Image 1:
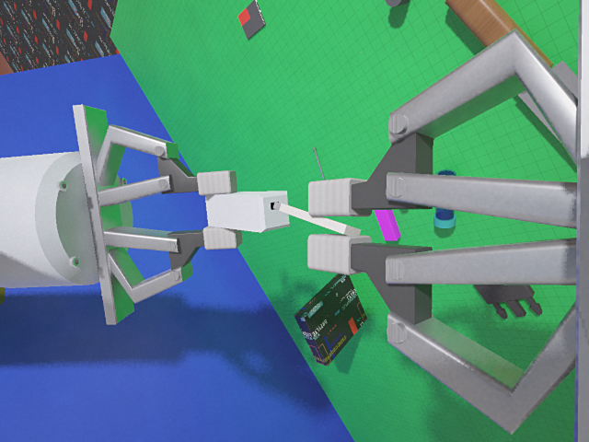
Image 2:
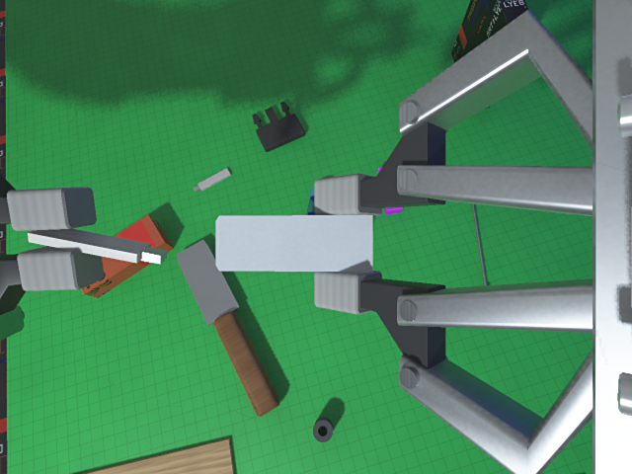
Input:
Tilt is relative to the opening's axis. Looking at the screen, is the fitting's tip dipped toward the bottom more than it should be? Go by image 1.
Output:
No

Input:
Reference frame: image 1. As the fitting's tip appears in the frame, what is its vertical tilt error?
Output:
Tip tilted up

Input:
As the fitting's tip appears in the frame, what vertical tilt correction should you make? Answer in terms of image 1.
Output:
Tip tilted down

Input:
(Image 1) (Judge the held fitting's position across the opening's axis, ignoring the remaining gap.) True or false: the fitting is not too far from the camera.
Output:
True

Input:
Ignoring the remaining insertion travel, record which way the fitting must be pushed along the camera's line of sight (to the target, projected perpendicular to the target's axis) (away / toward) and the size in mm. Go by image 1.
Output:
Away, 9.6 mm
